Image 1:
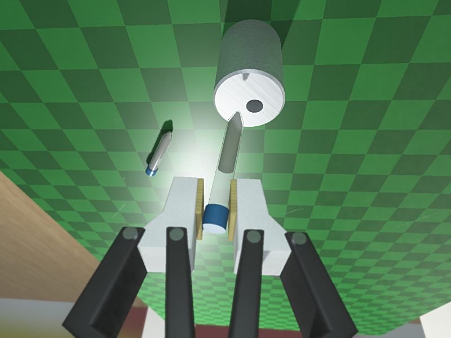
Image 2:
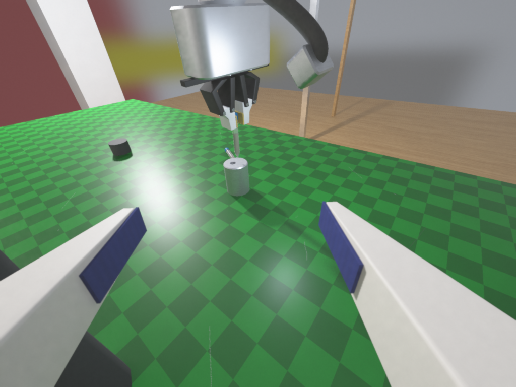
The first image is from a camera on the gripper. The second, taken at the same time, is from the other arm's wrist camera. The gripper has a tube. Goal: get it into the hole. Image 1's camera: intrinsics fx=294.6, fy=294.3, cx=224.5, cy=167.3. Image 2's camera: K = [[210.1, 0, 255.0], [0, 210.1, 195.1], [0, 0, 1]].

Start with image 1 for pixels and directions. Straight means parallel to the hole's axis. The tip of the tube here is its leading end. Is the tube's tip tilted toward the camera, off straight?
Yes.
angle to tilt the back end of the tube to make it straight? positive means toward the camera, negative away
+5.8°
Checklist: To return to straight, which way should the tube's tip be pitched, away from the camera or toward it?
The tip should be pitched 5.8° away from the camera.
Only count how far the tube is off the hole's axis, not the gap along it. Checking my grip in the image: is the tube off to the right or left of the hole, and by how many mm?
Left, 8.4 mm
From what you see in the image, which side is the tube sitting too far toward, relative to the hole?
The left
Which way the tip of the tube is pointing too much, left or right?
It points too much to the right.
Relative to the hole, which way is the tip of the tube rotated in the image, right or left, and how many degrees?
Right, 6.5 degrees
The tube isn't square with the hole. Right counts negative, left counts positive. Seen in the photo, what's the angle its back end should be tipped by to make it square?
-6.5°
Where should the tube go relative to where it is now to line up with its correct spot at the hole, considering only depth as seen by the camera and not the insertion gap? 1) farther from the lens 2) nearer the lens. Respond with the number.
1
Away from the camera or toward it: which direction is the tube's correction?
Away from the camera.
